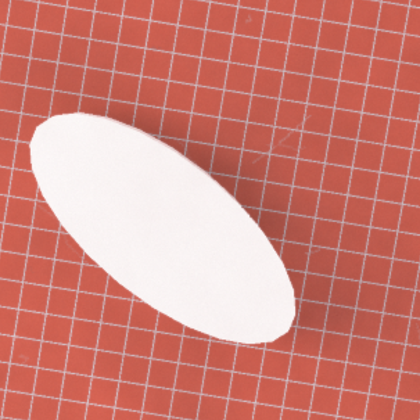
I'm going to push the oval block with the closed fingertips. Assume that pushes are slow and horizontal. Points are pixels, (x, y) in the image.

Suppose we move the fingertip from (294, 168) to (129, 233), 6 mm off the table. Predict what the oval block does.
It slides along with almost no turn.
